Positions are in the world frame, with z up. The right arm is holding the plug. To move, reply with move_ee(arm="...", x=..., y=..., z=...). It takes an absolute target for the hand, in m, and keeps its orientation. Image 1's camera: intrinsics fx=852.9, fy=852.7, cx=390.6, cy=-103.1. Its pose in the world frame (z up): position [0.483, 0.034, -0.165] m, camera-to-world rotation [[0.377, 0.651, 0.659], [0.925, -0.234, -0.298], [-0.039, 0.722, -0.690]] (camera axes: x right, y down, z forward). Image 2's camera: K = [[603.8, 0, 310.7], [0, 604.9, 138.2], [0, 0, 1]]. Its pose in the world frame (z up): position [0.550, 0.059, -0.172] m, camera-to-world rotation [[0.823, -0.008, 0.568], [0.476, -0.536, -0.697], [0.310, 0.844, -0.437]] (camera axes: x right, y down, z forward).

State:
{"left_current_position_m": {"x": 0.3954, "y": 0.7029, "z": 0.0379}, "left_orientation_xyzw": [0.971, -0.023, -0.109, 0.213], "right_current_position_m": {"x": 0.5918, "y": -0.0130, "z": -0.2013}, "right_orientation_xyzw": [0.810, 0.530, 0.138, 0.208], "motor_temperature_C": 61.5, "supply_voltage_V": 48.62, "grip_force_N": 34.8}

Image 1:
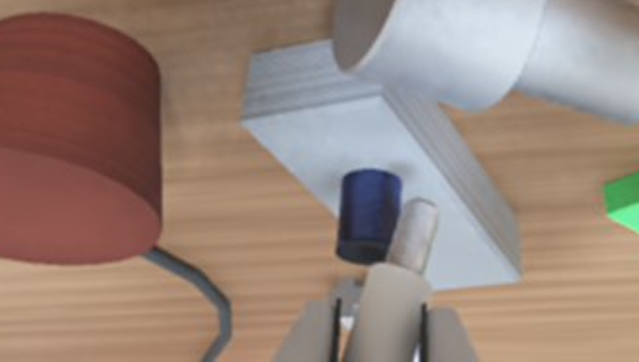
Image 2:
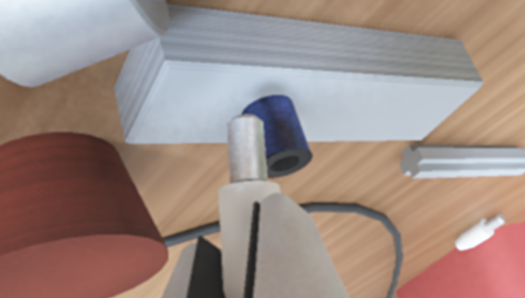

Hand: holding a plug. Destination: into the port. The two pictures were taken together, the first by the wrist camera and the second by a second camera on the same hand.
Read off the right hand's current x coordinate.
0.5918 m

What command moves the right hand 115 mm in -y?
move_ee(arm="right", x=0.5918, y=-0.1280, z=-0.2013)

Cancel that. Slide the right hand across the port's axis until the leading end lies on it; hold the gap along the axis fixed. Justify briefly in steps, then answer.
Now at {"x": 0.5918, "y": -0.0130, "z": -0.2013}
Move by {"x": 0.0158, "y": -0.0156, "z": 0.0000}
x: 0.5918 + 0.0158 = 0.6076
y: -0.0130 - 0.0156 = -0.0286
z: -0.2013 + 0.0000 = -0.2013
Answer: move_ee(arm="right", x=0.6076, y=-0.0286, z=-0.2013)
